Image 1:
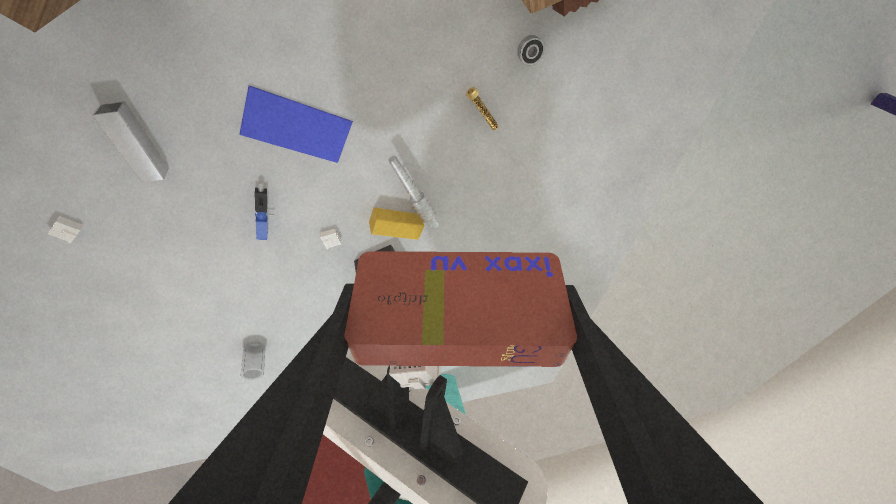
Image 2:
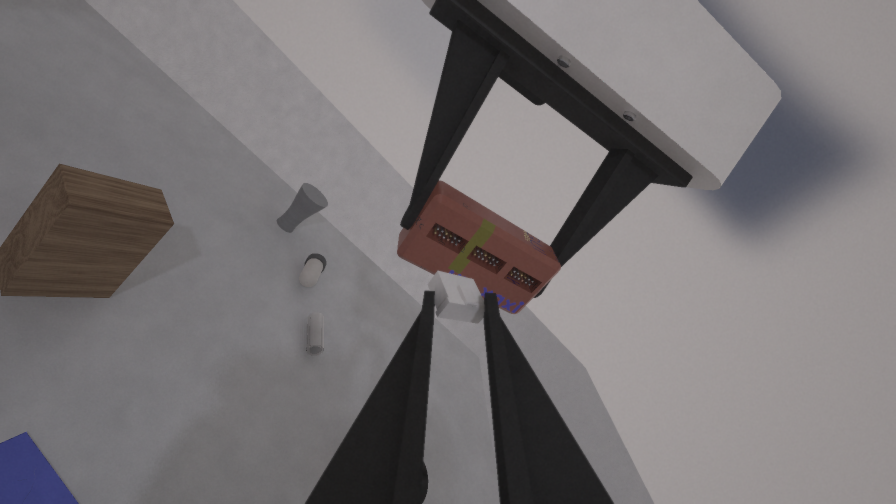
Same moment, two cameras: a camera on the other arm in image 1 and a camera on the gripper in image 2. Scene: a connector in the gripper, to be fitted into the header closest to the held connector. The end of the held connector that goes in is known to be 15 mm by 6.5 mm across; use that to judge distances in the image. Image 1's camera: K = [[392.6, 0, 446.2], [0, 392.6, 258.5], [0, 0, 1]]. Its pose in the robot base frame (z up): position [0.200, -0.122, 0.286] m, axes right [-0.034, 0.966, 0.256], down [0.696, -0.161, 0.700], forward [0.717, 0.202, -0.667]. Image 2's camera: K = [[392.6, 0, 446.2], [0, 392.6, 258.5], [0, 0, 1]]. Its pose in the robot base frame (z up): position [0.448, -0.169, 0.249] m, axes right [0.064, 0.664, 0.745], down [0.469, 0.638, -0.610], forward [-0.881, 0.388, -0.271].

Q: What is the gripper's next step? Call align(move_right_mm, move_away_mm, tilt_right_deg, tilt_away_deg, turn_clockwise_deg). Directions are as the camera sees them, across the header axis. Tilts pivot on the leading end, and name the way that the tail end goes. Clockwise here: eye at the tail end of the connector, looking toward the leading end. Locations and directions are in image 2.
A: align(0.2, 0.1, -14, -13, 2)

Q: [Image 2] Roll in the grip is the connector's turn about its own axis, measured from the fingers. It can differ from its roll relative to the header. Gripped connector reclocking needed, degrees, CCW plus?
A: +31.9°

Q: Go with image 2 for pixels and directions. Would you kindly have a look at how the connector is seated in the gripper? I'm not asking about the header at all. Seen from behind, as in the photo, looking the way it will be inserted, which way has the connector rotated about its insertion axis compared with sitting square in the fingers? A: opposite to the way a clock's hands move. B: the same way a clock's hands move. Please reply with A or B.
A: B
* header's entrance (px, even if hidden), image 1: (401, 327)
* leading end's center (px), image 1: (407, 364)
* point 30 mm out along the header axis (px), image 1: (408, 366)
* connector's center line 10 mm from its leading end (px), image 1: (417, 373)
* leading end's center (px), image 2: (450, 281)
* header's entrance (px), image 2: (447, 238)
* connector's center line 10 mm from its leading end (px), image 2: (460, 303)
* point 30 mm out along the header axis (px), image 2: (451, 284)
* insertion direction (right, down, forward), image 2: [-0.04, -0.55, 0.84]
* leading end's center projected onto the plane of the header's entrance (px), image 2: (447, 238)
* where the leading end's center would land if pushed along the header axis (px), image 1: (401, 327)
